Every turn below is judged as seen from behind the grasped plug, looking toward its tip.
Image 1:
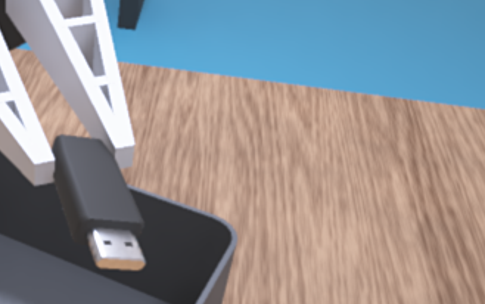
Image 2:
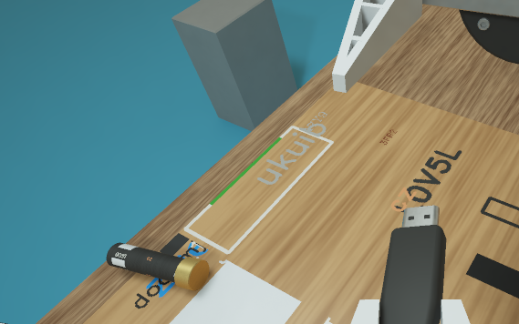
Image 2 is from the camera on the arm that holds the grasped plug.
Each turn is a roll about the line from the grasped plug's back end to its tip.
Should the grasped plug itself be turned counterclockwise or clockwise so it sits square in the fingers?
clockwise
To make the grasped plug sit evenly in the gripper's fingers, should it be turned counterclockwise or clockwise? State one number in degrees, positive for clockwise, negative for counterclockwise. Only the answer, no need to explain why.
16
